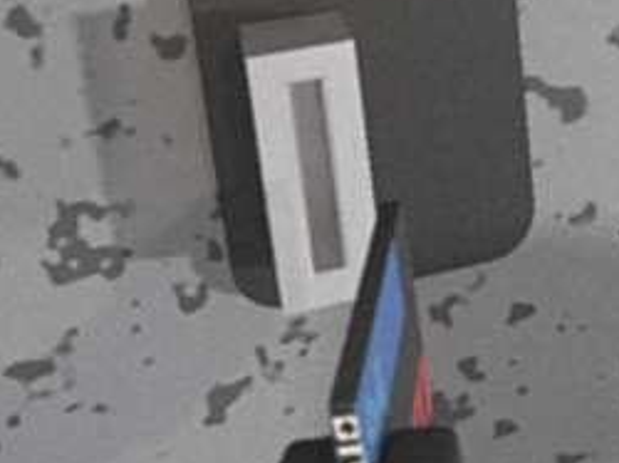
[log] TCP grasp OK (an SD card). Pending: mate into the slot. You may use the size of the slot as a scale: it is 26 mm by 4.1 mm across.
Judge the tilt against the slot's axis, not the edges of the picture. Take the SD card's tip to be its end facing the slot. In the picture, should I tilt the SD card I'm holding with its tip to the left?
Yes

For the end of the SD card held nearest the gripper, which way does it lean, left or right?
left

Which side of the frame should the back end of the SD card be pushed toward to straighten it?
Right

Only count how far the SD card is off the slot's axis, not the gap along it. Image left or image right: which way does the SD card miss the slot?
Image right

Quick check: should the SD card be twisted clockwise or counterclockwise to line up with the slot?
clockwise
